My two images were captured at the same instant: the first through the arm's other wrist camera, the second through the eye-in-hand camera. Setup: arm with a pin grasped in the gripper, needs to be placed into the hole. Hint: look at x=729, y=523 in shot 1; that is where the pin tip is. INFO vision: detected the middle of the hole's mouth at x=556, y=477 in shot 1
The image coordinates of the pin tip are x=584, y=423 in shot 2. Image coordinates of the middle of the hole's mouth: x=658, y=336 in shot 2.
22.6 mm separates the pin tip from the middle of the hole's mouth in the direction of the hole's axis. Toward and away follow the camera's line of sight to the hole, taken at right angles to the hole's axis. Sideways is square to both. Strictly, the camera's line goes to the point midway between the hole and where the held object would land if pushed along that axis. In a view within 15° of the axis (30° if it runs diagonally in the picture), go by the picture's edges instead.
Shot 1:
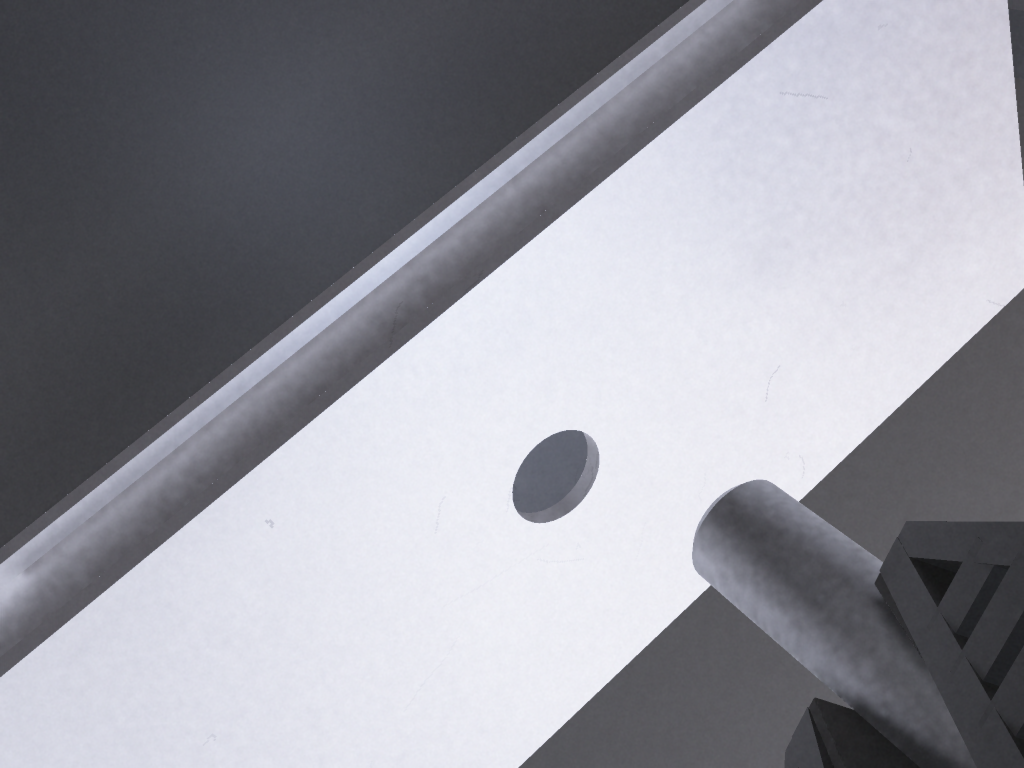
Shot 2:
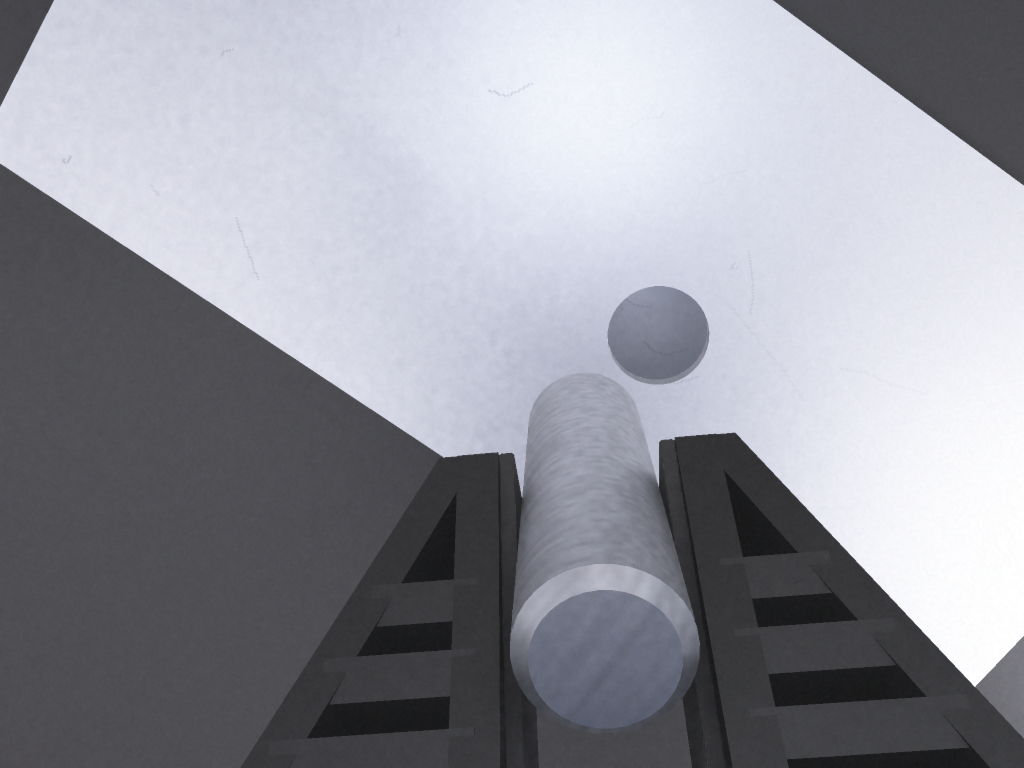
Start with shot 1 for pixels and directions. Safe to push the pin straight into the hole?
No. Shift the pin 6.4 mm toward the bottom of the picture and 5.1 mm away from the viewer. Then push it straight in.
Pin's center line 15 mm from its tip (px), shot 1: x=873, y=638
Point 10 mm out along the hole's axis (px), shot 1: x=617, y=528
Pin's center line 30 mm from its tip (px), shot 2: x=597, y=578
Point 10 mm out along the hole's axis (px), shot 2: x=665, y=358
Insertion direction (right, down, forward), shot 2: [0.07, -0.26, 0.96]
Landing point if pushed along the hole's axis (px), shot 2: x=584, y=359
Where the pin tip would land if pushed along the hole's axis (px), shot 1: x=569, y=404
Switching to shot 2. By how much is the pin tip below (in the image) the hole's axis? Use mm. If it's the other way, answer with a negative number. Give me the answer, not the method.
2.7
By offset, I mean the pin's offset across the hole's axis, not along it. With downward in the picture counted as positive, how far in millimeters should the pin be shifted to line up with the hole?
-2.7 mm
